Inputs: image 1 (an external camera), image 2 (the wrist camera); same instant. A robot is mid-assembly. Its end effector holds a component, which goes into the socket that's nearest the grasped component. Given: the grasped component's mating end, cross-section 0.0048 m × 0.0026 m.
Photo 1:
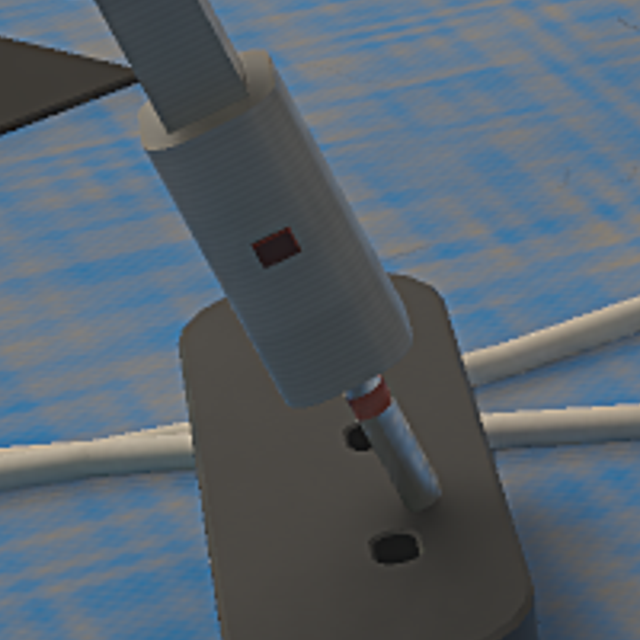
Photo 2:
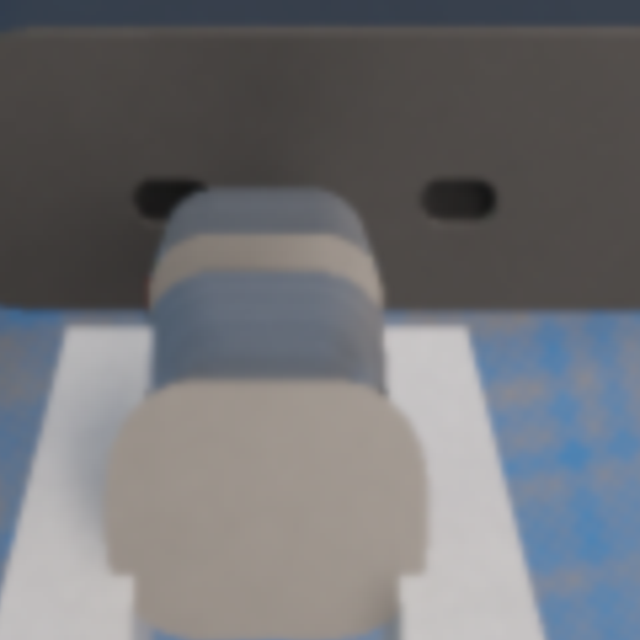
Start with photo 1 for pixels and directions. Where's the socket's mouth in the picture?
x=396, y=546
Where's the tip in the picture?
x=422, y=494
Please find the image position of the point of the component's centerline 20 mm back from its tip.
x=293, y=258
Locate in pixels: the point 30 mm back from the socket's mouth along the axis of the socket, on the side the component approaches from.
x=342, y=135
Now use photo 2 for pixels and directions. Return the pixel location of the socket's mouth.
x=170, y=202
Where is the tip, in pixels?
x=264, y=241
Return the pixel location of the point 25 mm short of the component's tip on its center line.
x=264, y=302
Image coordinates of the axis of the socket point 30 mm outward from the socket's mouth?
x=148, y=452
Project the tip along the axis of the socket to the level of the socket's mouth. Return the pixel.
x=264, y=238
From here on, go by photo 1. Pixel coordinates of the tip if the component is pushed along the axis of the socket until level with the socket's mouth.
x=423, y=502
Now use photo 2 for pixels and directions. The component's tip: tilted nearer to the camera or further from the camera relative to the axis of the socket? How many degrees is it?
19° further
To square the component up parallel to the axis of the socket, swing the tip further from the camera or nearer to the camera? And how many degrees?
19° nearer
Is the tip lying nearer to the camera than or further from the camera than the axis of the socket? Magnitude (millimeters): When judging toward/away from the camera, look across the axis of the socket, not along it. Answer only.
2 mm further
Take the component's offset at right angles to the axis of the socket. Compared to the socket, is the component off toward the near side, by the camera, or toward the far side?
Toward the far side, 2 mm.
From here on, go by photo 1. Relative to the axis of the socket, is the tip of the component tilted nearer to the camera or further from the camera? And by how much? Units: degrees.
1° further
